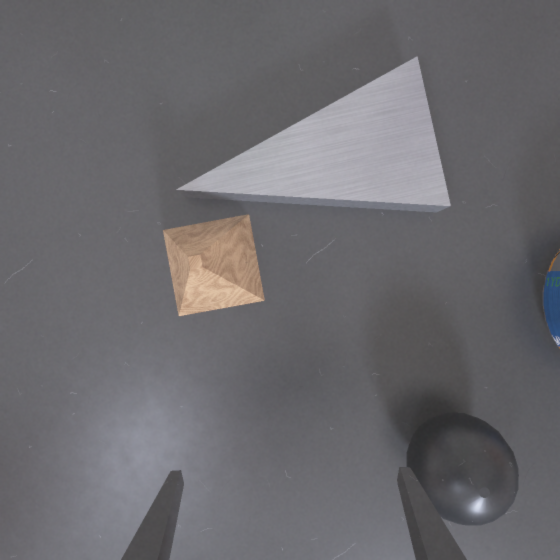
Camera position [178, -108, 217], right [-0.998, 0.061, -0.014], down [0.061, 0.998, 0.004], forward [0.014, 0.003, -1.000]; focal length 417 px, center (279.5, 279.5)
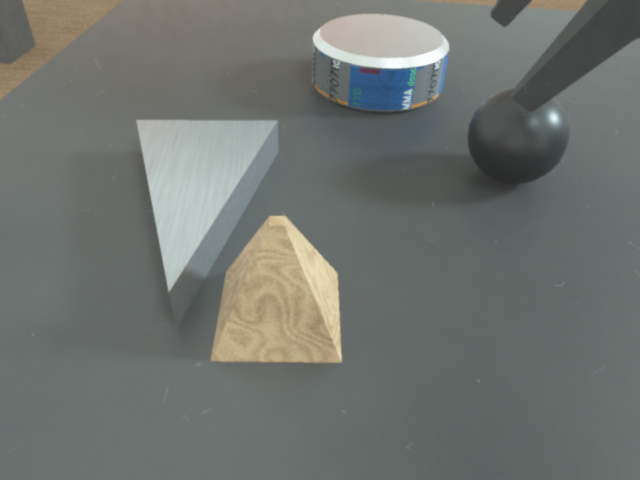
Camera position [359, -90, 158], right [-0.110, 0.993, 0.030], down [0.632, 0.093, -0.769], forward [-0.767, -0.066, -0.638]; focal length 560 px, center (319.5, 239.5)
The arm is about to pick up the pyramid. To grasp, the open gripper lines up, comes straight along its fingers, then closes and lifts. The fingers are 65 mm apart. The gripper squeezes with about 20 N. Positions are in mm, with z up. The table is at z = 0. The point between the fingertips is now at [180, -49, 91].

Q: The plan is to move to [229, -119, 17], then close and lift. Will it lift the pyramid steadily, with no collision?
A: Yes

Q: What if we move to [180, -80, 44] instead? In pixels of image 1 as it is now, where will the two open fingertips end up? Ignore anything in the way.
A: [206, 347] and [362, 344]

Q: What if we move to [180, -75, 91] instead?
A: [177, 390] and [392, 386]

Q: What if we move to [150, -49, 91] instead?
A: [281, 470] and [498, 467]

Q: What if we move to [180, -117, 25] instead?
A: [209, 260] and [350, 257]
